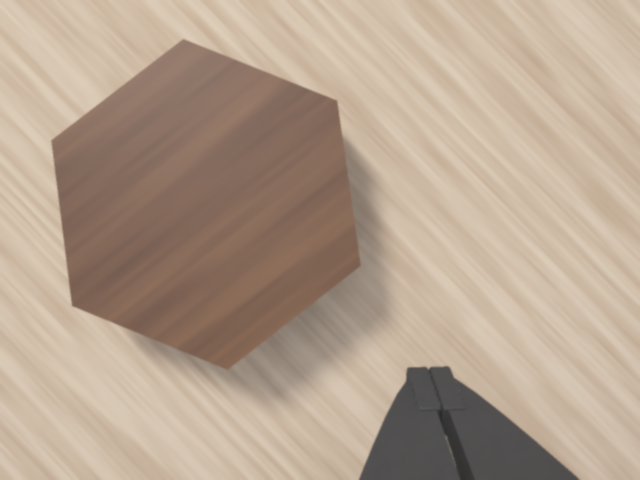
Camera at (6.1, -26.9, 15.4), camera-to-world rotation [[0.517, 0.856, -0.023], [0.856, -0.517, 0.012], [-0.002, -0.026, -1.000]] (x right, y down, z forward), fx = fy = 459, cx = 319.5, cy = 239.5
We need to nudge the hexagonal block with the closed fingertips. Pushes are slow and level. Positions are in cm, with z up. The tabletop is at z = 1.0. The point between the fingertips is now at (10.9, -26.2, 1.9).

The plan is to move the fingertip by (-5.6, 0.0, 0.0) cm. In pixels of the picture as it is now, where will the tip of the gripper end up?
(326, 215)

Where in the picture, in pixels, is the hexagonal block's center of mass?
(214, 206)

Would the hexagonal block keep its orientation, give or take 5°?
No
